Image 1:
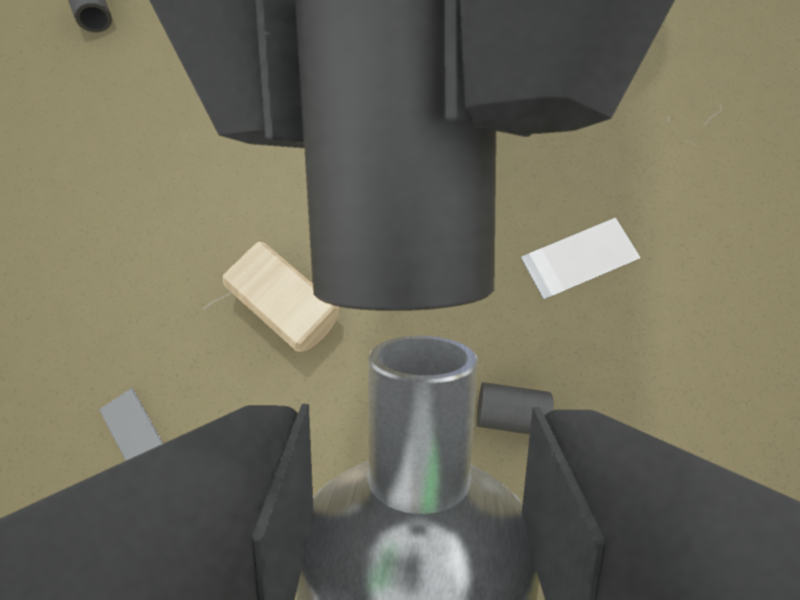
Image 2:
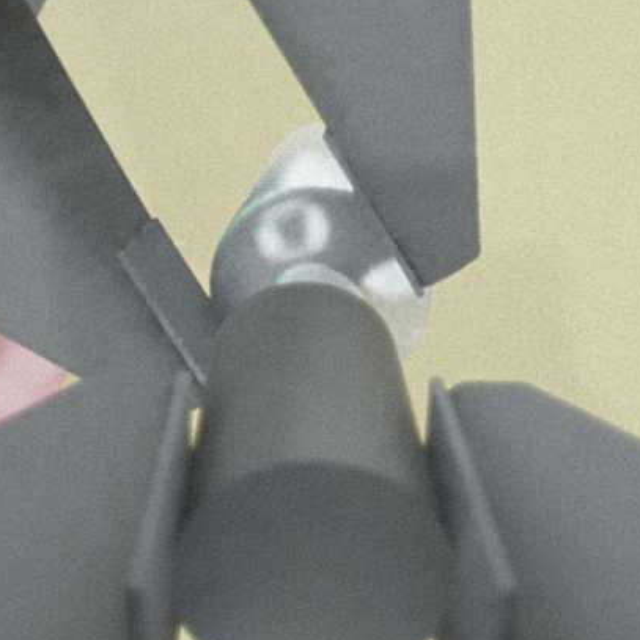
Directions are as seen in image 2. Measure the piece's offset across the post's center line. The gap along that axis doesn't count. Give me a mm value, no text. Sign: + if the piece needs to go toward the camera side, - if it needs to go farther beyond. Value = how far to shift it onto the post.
-4.2

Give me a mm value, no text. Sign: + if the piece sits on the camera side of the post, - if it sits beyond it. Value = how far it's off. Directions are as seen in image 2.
4.2

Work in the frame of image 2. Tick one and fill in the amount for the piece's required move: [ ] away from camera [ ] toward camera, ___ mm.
Away from camera, 4.2 mm

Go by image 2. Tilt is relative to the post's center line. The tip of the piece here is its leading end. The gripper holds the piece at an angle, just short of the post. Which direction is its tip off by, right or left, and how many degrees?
Left, 5.6 degrees

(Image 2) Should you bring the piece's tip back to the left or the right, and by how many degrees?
The right, 5.6°

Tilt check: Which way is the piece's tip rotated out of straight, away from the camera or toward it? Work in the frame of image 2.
The tip is rotated 3.3° toward the camera.

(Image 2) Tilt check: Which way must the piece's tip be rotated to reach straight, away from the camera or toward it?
The tip must be rotated 3.3° away from the camera.
